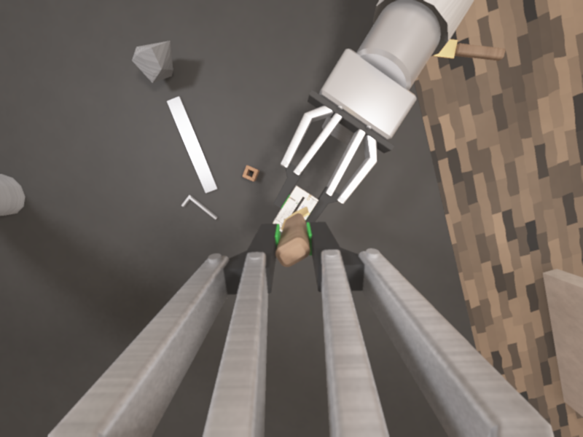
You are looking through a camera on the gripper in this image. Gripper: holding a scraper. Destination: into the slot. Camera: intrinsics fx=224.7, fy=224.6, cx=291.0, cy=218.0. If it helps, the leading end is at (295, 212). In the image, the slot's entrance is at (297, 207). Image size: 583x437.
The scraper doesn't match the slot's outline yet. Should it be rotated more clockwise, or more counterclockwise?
It should be rotated more counterclockwise.

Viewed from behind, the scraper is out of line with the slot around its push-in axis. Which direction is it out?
Clockwise

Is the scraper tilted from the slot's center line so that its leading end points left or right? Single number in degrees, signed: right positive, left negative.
1

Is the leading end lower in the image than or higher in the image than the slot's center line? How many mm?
2.0 mm lower

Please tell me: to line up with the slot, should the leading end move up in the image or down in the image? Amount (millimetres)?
2.0 mm up

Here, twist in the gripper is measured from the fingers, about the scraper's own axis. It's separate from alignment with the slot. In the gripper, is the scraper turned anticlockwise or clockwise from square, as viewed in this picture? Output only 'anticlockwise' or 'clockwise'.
anticlockwise

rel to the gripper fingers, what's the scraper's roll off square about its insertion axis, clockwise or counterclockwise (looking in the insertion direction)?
counterclockwise
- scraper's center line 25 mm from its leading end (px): (295, 216)
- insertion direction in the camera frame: [0.01, -0.17, 0.98]
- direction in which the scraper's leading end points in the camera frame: [0.03, -0.18, 0.98]
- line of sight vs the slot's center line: 7°
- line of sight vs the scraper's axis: 9°
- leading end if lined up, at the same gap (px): (297, 210)
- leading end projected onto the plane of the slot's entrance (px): (295, 209)
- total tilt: 1°
